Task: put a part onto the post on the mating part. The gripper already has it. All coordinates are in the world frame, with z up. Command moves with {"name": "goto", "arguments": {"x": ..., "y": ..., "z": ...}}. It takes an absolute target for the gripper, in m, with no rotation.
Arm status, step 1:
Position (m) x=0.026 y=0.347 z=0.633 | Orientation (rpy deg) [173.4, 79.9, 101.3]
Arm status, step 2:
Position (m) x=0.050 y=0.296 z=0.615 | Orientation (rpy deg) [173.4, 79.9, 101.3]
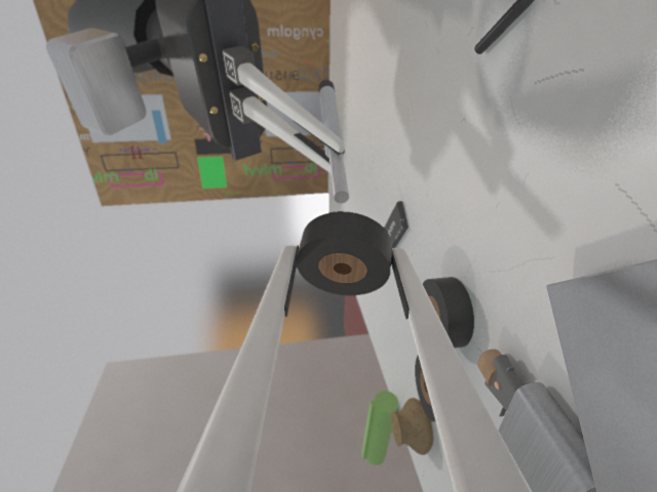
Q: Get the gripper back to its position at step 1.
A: {"name": "goto", "arguments": {"x": 0.026, "y": 0.347, "z": 0.633}}
